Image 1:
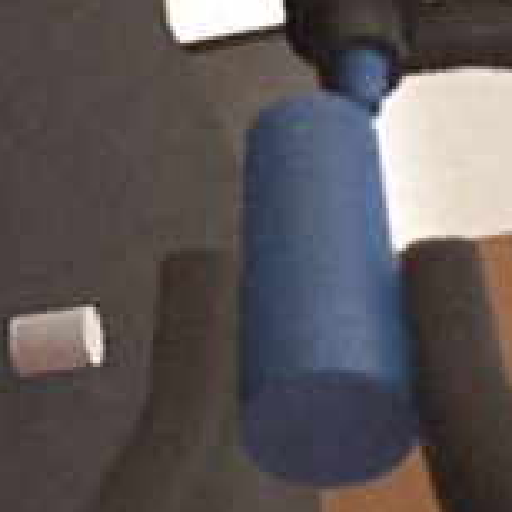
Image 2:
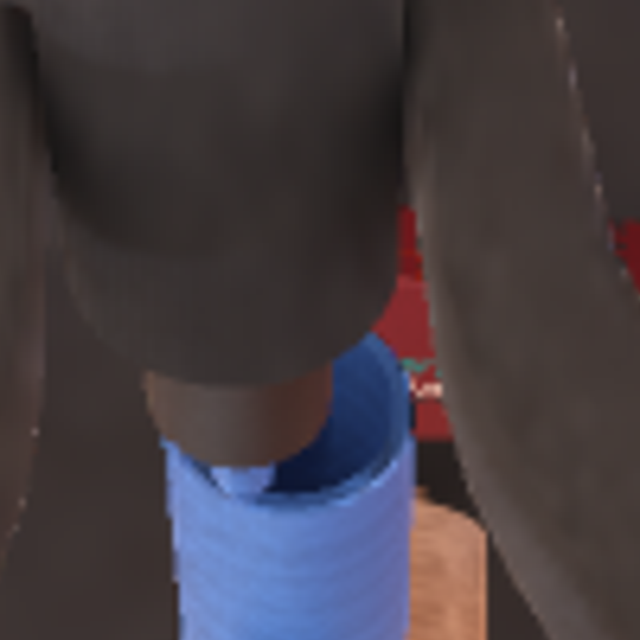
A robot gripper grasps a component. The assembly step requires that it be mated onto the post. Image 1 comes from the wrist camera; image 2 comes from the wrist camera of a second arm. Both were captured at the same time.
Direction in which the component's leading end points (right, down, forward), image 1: [0.05, -0.61, 0.79]
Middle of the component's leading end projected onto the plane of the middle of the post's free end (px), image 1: (310, 135)
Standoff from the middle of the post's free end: 2.5 mm
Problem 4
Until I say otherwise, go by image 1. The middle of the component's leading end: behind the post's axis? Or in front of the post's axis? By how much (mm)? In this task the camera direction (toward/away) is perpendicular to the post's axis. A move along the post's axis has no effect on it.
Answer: Behind, 2.4 mm
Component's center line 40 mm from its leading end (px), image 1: (327, 417)
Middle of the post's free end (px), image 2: (243, 472)
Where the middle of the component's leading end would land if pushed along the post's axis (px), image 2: (285, 378)
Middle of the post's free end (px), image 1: (367, 110)
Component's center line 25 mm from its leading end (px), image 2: (293, 609)
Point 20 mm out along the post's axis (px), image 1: (387, 223)
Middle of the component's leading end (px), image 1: (311, 148)
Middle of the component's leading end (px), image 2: (286, 401)
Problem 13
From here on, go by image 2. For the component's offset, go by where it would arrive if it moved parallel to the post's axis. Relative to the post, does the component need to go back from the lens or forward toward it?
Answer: Forward toward the lens, 6.6 mm.
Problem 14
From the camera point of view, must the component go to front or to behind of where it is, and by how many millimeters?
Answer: To front, 6.6 mm
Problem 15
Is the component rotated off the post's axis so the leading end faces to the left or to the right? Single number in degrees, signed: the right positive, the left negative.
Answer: 0
